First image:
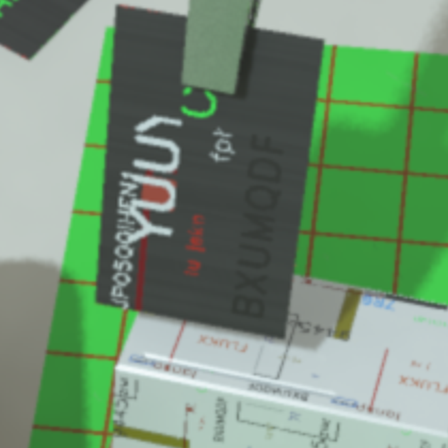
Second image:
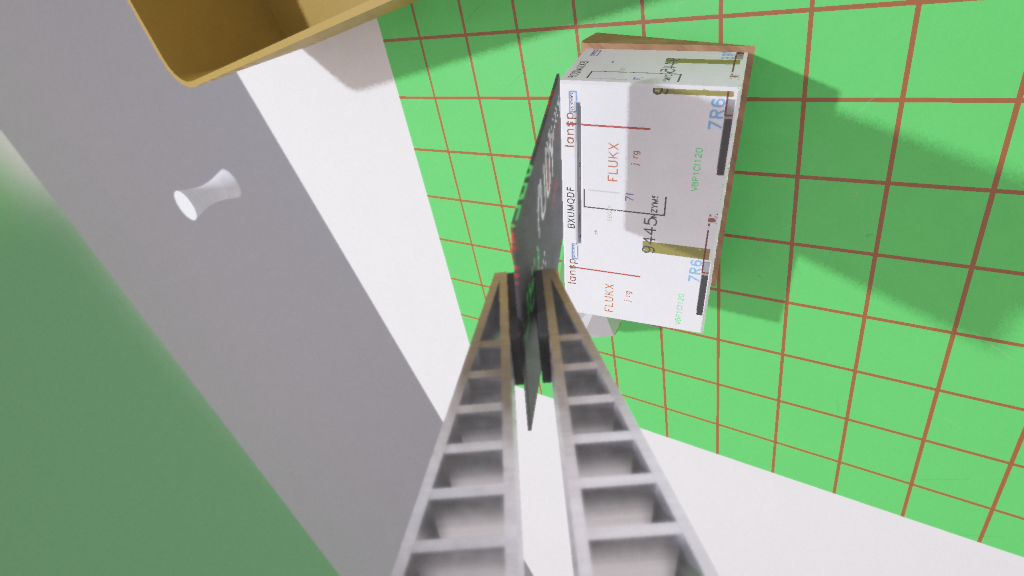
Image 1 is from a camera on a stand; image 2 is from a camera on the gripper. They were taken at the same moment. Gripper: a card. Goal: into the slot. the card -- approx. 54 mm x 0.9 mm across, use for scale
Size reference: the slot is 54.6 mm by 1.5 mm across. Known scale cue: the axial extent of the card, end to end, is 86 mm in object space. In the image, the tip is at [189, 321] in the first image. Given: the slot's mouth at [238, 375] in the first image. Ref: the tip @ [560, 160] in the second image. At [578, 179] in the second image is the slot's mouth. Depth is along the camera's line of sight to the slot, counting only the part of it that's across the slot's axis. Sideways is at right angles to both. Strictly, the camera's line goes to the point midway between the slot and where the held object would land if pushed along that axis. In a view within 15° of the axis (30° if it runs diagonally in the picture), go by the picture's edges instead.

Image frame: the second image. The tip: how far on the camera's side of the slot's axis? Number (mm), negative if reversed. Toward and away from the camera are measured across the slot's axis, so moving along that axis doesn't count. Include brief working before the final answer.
The second image: tip at [560, 160], slot at [578, 179]
The first image: tip at [189, 321], slot at [238, 375]
Let g be the gap along the axis, d the offset away from the second image's camera, and s the offset to the right in the second image
s ≈ -8.4 mm
In the second image it looks -2.2 mm out along the axis: 0.51 g + 0.86 d + 0.03 s = -2.2
In the first image it looks 13.6 mm out along the axis: 0.74 g - 0.42 d + 0.52 s = 13.6
Solving: g = 17.2 mm, d = -12.5 mm
So: 12.5
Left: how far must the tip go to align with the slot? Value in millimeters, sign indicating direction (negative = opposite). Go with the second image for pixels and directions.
-8.4
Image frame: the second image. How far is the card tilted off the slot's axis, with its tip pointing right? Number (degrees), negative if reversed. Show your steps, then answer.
Tip at [560, 160]
50 mm back along its center line: [542, 246]
If it were straight, that would be at [504, 245]
The difference has a component of 32.9 px right
At about 3.98 px/mm, that's 32.9 / 3.98 = 8.3 mm
Its rear end leans asin(8.3 / 50) = 10° that way, so its tip points left
So: -10
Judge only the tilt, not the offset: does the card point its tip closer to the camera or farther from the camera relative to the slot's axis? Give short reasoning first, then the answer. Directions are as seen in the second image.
Tip at [560, 160]
50 mm back along its center line: [542, 246]
If it were straight, that would be at [504, 245]
The difference has a component of 16.7 px closer to the camera
At about 3.11 px/mm, that's 16.7 / 3.11 = 5.4 mm
Its rear end leans asin(5.4 / 50) = 6° that way, so its tip points farther from the camera
So: Farther
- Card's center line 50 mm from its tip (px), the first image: [206, 153]
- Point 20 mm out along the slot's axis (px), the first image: [243, 321]
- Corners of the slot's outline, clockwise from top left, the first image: [148, 355], [331, 393], [330, 396], [147, 358]
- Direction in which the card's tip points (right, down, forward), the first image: [-0.08, 0.79, 0.61]
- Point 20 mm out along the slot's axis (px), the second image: [562, 207]
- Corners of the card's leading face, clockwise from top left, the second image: [556, 78], [559, 78], [563, 230], [560, 230]
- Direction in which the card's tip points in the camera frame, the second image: [0.15, -0.60, 0.79]
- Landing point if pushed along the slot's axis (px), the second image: [574, 138]
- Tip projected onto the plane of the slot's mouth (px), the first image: [185, 367]
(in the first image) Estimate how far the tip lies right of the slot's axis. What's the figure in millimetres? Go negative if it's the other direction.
-15.0
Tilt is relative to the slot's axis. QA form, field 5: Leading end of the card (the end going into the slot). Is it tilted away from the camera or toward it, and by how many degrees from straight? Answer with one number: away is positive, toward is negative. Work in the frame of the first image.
-11°
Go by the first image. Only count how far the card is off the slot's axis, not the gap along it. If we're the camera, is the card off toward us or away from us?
away from us
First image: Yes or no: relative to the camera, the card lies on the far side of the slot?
Yes
